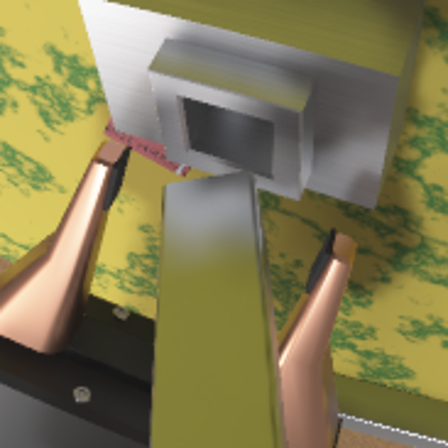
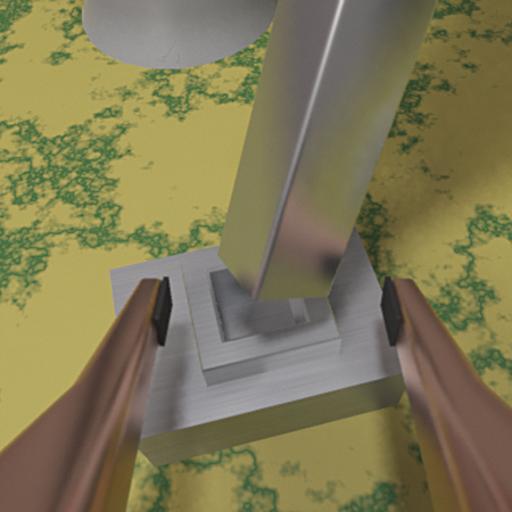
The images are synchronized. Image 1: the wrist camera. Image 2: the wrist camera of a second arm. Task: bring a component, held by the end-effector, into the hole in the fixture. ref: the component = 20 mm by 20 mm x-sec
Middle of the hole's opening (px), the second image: (256, 294)
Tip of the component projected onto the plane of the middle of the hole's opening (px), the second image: (274, 309)
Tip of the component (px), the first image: (215, 214)
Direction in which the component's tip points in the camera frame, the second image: [-0.26, 0.82, 0.51]
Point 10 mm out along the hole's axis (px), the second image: (253, 273)
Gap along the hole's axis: 16.2 mm
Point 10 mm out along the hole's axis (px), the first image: (210, 173)
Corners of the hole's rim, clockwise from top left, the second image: (208, 270), (285, 253), (306, 319), (224, 339)

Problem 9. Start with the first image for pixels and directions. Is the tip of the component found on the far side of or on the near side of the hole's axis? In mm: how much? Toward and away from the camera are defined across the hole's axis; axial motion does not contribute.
Far side, 4.1 mm

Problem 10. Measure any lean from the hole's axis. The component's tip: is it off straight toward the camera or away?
Away, by 30°.

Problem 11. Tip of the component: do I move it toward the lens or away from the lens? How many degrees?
Toward the lens, 30°

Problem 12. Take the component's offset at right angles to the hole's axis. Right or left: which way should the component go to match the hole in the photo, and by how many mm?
Left, 4.9 mm

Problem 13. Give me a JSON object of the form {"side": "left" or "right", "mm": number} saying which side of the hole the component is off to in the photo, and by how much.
{"side": "right", "mm": 4.9}

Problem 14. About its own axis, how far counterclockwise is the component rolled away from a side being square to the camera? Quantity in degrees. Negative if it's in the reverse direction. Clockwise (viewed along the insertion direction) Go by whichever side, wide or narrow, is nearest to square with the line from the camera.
+9

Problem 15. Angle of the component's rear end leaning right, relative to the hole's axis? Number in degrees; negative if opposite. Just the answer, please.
+16
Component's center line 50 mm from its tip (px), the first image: (221, 387)

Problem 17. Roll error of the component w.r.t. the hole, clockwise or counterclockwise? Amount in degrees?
Counterclockwise, 11°

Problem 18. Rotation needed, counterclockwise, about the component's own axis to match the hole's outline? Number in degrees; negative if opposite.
-11
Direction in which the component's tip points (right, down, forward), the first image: [0.02, -0.61, 0.79]
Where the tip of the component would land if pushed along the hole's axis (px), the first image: (242, 156)
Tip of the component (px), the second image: (272, 274)
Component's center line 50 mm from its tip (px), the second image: (344, 37)
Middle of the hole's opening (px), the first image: (227, 138)
